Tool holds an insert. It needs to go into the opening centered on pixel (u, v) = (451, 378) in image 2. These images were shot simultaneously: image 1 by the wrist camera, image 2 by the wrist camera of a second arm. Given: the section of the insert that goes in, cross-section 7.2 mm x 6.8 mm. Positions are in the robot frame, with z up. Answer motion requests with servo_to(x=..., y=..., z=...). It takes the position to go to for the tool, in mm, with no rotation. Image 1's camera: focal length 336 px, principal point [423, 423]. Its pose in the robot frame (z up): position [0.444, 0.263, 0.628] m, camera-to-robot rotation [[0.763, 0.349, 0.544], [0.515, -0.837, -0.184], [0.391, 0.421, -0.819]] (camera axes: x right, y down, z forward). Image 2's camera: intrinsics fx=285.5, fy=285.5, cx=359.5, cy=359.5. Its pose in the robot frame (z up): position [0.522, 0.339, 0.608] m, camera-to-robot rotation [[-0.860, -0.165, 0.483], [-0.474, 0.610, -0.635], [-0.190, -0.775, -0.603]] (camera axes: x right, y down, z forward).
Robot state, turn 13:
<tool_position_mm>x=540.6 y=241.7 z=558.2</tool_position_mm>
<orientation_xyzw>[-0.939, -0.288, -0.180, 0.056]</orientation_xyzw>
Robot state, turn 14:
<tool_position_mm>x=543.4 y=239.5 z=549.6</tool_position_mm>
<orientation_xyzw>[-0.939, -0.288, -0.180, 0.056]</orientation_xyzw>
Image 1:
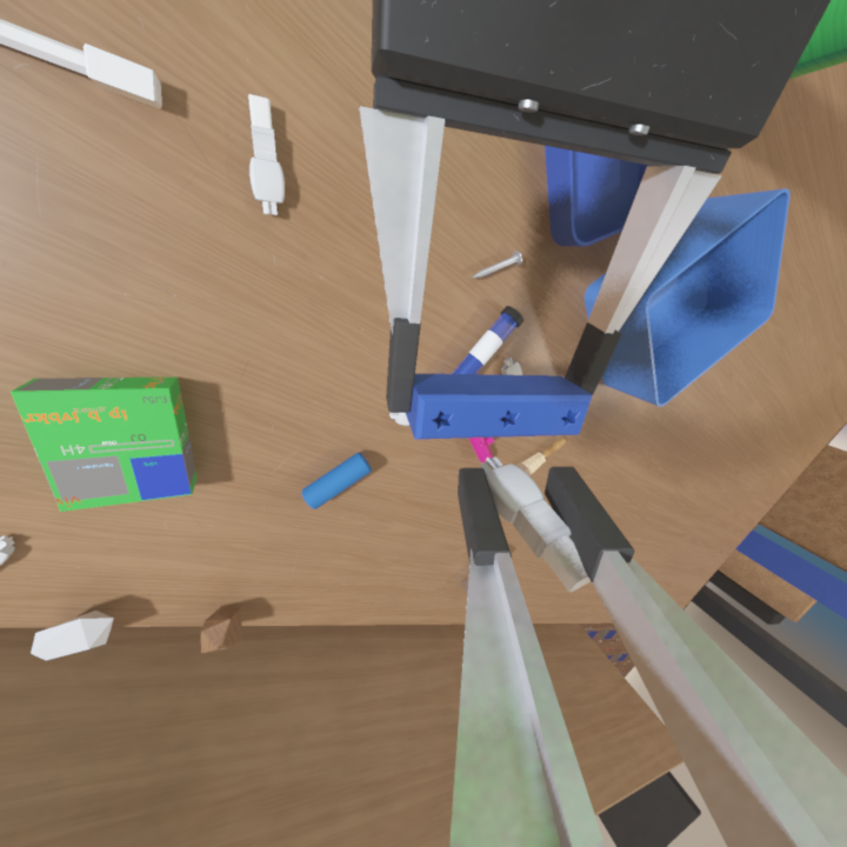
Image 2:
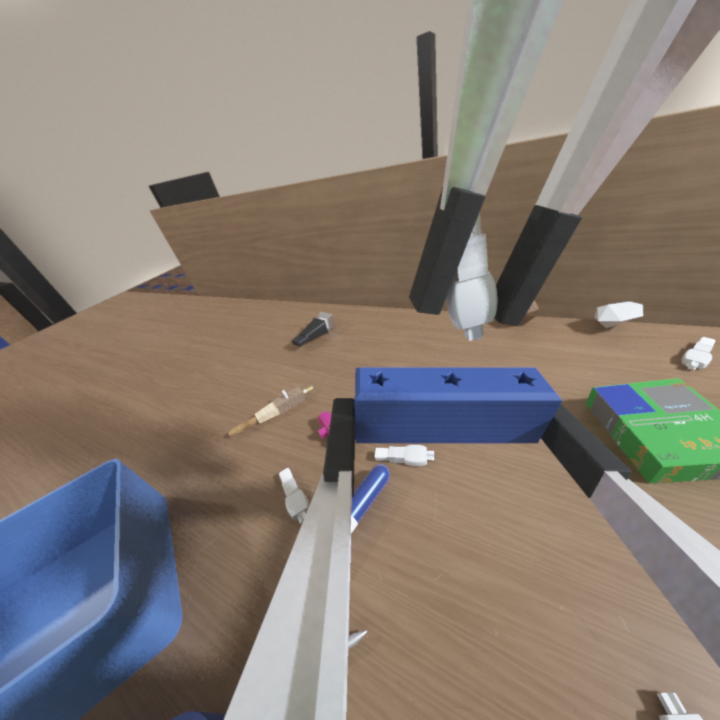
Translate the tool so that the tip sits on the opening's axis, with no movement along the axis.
servo_to(x=546.2, y=256.4, z=552.1)
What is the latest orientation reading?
[-0.939, -0.288, -0.180, 0.056]
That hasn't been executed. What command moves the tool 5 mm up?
servo_to(x=543.4, y=239.5, z=554.6)
